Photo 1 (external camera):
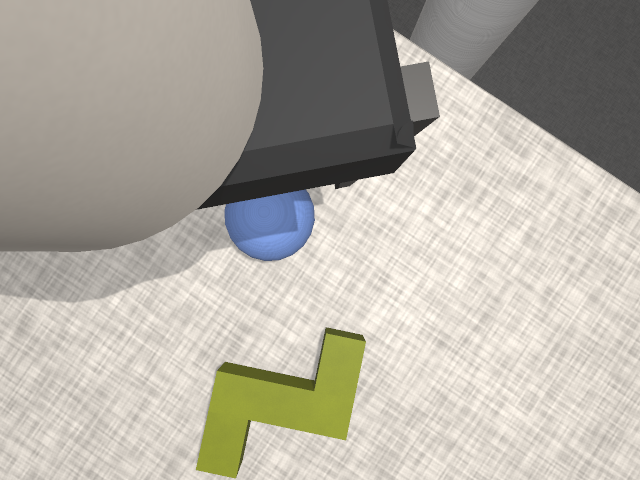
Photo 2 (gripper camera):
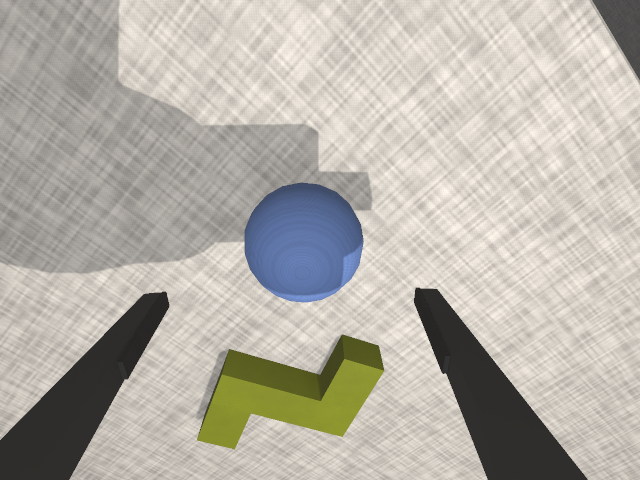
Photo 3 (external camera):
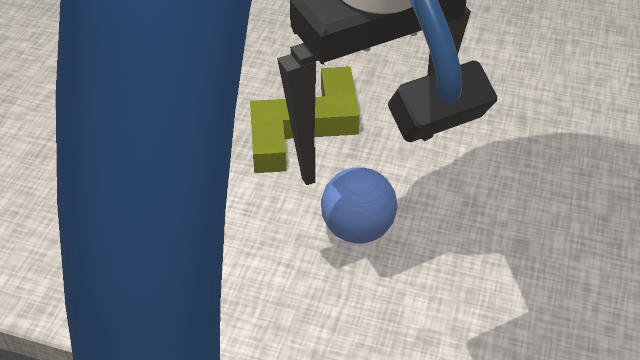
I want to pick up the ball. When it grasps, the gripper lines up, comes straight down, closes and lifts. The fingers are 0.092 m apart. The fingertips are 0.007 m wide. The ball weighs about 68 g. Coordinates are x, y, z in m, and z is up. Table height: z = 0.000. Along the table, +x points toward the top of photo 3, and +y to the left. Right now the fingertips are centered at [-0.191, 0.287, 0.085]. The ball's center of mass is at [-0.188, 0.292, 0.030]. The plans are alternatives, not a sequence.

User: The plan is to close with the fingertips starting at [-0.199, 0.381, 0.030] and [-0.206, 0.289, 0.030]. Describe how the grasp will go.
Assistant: A finger hits the ball on the way in.

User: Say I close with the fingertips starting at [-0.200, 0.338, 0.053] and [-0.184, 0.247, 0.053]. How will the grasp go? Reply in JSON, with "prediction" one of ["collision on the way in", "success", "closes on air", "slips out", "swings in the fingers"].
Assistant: {"prediction": "slips out"}
